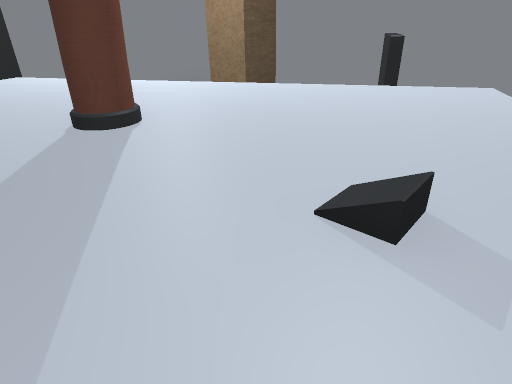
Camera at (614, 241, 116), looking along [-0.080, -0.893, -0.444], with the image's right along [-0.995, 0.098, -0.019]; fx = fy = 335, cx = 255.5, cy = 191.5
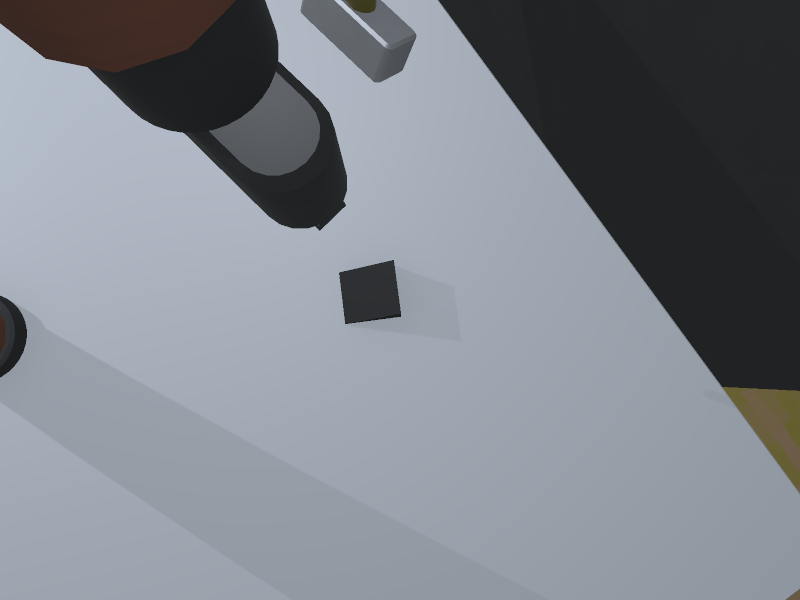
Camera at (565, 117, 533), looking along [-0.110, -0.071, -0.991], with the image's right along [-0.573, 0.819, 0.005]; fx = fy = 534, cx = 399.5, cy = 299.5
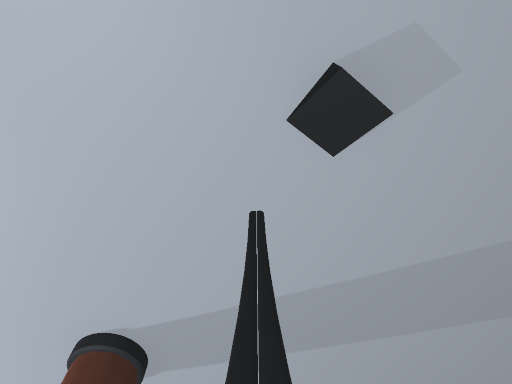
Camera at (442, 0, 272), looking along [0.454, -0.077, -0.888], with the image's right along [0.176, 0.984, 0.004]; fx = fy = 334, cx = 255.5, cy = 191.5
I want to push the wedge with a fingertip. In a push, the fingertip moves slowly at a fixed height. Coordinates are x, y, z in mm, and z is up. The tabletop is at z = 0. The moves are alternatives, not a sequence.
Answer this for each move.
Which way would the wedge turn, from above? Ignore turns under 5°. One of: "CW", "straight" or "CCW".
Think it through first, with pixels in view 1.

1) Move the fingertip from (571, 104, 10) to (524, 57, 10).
Center of mass: (382, 203)
Path: (317, 254) to (368, 205)
Looking along the push, its line passes 7 mm left of the center of mass.
Pushing on the left turns it clockwise.
Answer: CW

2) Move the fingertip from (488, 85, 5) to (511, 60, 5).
Center of mass: (382, 203)
Path: (446, 231) to (389, 212)
The line of the push goes through the center of mass.
That leaves almost no lever to turn it.
Answer: straight

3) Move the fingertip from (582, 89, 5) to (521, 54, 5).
Center of mass: (382, 203)
Path: (290, 245) to (370, 208)
Looking along the push, its line passes 5 mm left of the center of mass.
Pushing on the left turns it clockwise.
Answer: CW
